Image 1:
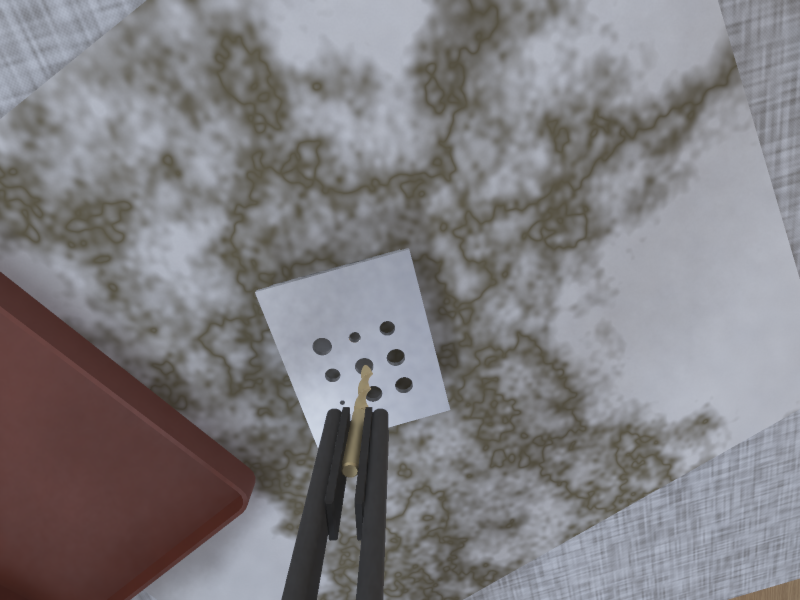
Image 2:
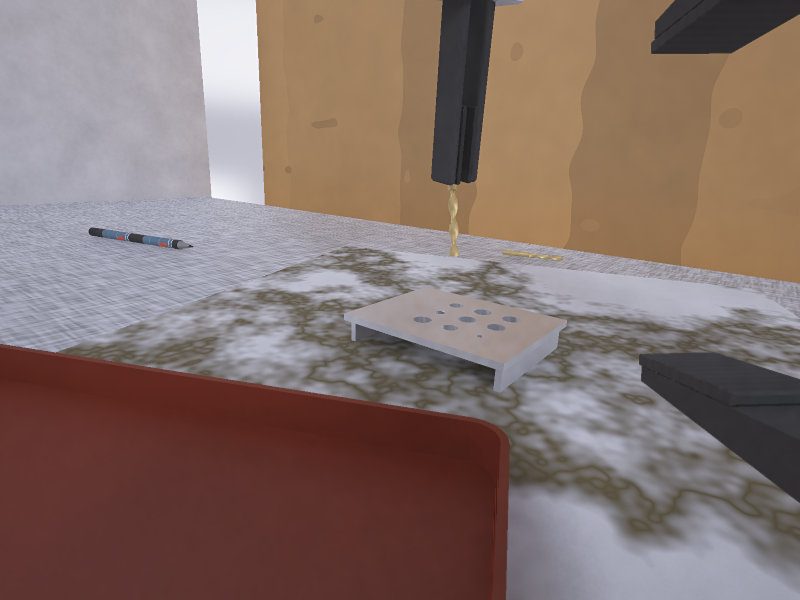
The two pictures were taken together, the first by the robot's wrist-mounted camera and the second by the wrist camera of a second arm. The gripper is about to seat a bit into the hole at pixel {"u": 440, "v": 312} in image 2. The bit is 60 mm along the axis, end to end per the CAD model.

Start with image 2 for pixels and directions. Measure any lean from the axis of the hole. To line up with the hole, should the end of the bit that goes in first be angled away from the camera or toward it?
toward
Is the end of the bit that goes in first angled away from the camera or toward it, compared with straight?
away
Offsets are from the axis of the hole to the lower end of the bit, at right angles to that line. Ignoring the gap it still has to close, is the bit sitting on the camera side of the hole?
No
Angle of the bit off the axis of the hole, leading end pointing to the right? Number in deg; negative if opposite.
5
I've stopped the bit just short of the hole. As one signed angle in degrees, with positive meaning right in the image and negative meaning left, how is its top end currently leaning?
-5°
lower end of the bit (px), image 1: (367, 369)
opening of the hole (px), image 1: (354, 337)
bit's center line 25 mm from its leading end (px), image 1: (362, 401)
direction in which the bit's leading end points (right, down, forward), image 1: [0.00, -0.28, 0.96]
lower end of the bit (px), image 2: (454, 255)
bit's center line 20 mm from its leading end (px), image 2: (453, 216)
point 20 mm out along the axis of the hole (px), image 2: (442, 275)
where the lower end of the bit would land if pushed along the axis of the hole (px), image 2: (450, 311)
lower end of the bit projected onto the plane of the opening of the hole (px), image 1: (366, 340)
